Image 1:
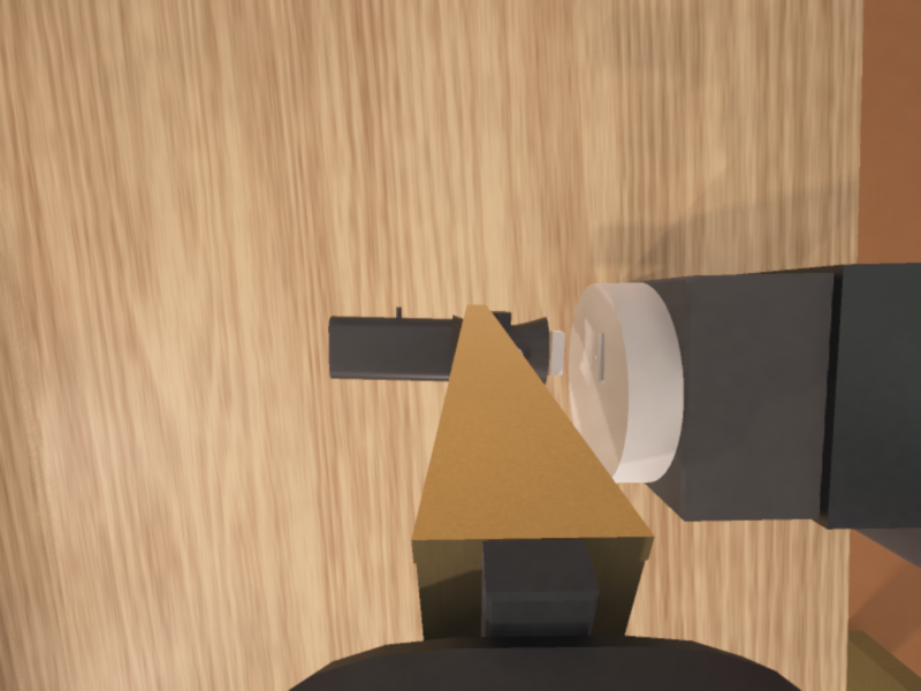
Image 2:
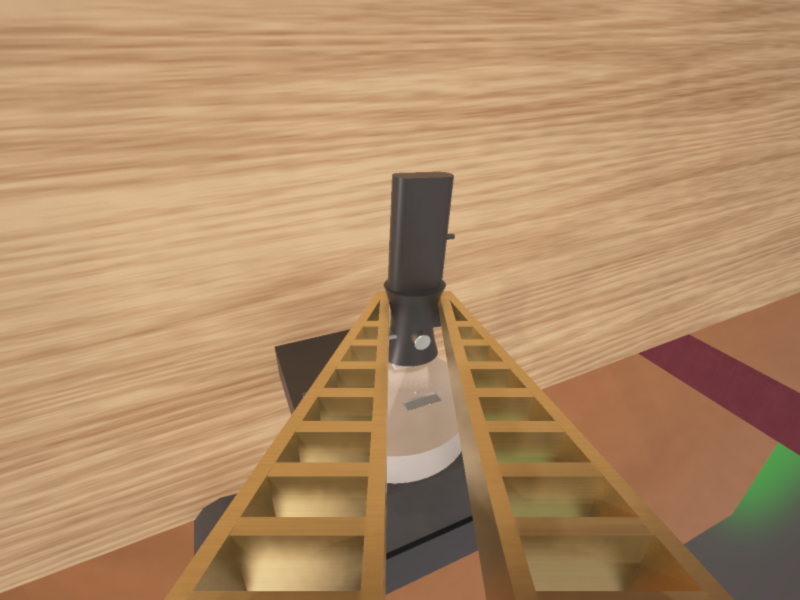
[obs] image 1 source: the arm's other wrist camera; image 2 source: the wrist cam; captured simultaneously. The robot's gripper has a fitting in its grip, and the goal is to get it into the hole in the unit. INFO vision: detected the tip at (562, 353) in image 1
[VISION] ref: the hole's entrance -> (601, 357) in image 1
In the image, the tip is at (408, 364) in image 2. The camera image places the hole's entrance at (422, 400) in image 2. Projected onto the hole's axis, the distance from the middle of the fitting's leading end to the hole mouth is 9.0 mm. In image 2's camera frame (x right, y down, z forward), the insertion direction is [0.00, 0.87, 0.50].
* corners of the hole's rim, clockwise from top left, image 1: (599, 333), (603, 334), (603, 383), (598, 380)
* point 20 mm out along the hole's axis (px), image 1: (538, 359)
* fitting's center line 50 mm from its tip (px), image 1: (418, 349)
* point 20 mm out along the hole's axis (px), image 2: (424, 362)
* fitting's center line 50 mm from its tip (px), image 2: (417, 256)
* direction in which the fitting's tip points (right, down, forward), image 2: [-0.04, 0.88, 0.48]
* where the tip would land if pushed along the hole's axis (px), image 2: (408, 380)
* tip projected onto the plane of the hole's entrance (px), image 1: (588, 352)

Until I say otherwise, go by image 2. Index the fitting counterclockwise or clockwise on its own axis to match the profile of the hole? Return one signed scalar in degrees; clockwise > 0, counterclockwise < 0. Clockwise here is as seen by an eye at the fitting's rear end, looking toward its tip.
-3

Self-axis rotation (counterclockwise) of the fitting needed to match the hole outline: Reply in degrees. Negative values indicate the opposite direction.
3

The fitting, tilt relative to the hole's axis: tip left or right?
left

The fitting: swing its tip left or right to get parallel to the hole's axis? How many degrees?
right, 2°

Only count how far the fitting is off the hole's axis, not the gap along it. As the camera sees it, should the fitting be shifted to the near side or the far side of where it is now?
the near side

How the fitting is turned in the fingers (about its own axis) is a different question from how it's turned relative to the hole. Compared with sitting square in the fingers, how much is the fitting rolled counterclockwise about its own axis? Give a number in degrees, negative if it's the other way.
20

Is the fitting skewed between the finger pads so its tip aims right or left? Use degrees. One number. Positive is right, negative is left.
-2

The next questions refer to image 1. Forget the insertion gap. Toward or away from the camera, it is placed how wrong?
Too far away from the camera

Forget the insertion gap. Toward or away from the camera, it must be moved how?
Toward the camera

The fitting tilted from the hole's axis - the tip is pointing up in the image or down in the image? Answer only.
down

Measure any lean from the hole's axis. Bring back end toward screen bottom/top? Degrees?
Toward screen bottom, 3°
